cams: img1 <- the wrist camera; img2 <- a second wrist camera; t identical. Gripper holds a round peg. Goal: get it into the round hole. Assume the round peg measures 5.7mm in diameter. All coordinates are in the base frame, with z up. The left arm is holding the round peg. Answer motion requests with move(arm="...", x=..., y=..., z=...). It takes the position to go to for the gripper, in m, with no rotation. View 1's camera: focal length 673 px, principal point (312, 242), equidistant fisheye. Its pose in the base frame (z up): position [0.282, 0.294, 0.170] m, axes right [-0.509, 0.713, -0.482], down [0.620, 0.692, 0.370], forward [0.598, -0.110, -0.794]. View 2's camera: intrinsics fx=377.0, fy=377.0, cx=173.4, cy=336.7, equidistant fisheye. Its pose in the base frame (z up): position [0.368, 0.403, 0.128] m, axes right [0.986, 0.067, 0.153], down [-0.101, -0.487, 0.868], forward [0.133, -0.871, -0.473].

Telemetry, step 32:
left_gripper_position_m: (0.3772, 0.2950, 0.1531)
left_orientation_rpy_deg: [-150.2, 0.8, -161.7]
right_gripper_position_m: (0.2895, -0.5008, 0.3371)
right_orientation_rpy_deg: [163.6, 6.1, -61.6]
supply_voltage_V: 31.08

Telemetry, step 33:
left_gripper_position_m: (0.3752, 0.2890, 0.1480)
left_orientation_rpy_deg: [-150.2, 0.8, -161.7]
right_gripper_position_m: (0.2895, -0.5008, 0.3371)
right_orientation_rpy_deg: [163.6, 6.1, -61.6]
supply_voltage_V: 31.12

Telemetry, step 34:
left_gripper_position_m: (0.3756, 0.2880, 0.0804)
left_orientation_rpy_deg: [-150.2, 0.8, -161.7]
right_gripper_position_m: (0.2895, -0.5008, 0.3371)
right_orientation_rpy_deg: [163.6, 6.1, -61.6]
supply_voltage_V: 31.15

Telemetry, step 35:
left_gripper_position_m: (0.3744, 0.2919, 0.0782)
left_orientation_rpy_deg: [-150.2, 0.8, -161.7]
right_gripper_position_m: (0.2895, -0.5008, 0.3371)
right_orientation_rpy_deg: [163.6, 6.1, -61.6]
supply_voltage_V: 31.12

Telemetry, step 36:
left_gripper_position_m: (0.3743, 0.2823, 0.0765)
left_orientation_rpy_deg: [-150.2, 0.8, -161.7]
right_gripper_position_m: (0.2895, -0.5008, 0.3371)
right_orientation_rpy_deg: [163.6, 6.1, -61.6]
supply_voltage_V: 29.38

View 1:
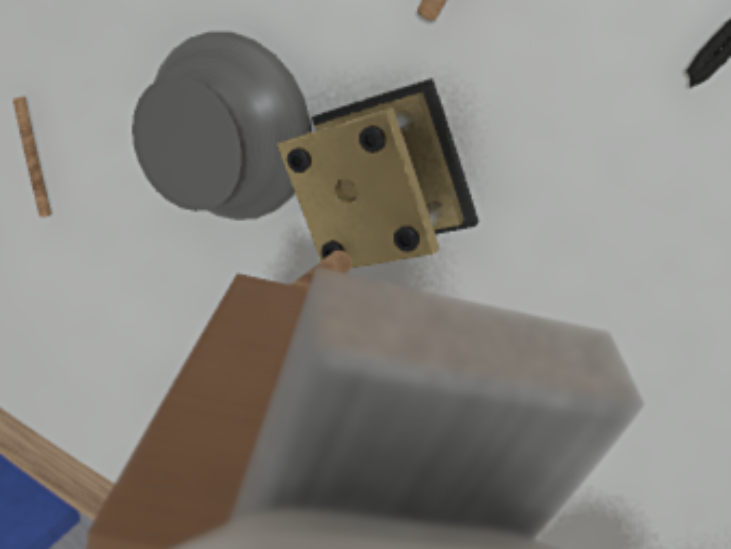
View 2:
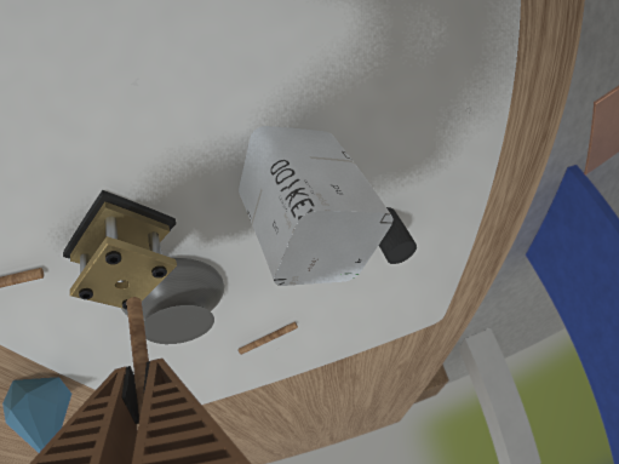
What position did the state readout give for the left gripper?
(0.3743, 0.2823, 0.0765)
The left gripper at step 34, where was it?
(0.3756, 0.2880, 0.0804)
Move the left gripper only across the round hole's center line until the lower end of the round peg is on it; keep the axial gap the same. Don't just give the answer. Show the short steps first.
Now at (0.3743, 0.2823, 0.0765)
Move by (-0.0037, -0.0122, 0.0000)
x: 0.3743 - 0.0037 = 0.3706
y: 0.2823 - 0.0122 = 0.2701
z: 0.0765 + 0.0000 = 0.0765
Final answer: move(arm="left", x=0.3706, y=0.2701, z=0.0765)
